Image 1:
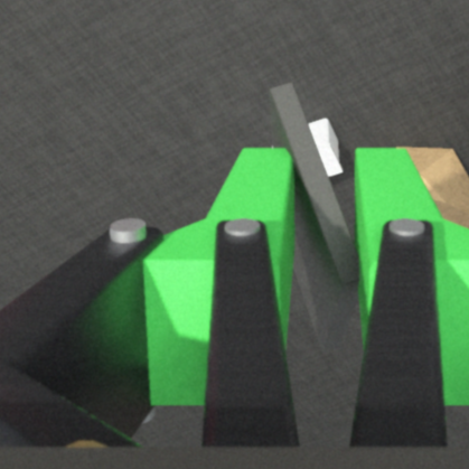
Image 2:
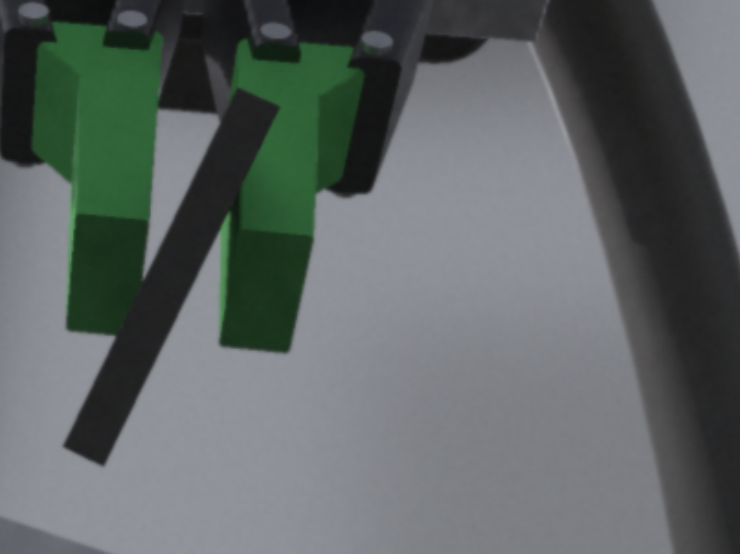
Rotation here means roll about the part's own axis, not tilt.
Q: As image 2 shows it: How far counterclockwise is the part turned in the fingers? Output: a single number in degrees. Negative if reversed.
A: -20
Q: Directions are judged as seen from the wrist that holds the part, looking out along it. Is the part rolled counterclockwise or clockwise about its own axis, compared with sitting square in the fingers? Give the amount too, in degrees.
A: Counterclockwise, 20 degrees
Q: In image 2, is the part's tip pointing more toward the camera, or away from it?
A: Toward
